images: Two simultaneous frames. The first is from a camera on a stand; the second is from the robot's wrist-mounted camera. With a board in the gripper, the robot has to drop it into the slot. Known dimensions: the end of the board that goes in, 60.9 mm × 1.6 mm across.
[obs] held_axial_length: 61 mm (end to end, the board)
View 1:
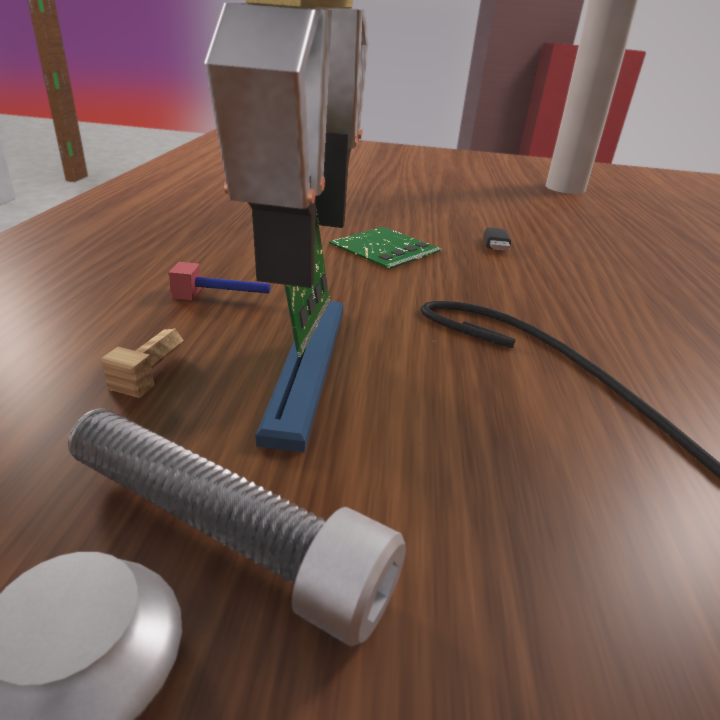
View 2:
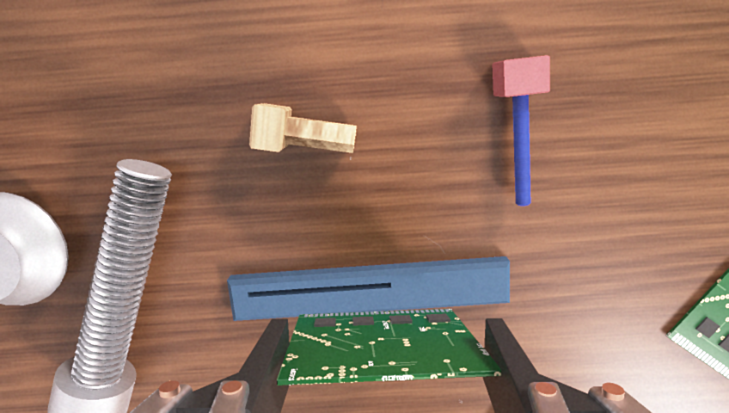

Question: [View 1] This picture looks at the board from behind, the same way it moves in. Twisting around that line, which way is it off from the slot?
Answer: Clockwise.
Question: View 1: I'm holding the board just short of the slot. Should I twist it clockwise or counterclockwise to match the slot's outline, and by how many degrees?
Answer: Counterclockwise, 3.1 degrees.
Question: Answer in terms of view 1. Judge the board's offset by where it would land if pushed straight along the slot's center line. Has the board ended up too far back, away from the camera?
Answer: Yes
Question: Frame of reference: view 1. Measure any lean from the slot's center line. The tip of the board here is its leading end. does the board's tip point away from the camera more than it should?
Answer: no
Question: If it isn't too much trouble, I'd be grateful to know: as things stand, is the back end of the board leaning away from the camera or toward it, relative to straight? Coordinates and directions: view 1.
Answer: Away
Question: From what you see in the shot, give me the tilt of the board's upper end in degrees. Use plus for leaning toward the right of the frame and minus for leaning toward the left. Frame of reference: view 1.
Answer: -10.1°
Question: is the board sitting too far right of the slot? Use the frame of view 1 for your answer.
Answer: yes
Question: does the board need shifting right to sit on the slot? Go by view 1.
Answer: no
